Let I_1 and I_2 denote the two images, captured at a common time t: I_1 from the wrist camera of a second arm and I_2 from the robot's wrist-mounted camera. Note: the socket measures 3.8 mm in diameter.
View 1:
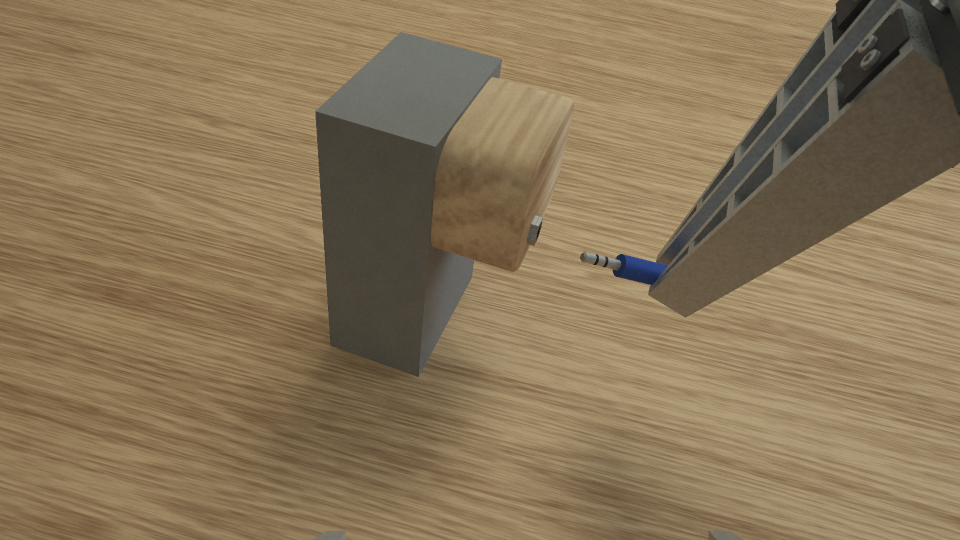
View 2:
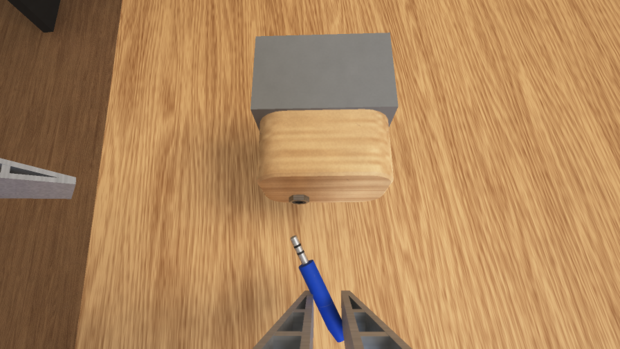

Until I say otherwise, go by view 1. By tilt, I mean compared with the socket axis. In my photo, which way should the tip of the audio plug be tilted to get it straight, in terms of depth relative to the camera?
Away from the camera
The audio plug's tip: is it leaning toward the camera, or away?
toward
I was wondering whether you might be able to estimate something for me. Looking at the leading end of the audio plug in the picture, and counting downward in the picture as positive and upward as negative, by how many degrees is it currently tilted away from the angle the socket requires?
+3°
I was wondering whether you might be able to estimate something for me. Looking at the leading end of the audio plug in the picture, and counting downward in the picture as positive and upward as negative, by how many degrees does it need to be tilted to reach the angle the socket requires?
-3°
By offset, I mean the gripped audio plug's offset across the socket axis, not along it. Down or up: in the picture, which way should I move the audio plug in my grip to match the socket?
up
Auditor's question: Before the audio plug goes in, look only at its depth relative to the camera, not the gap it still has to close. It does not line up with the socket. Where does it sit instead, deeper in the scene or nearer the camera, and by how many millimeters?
Nearer the camera, 0.9 mm
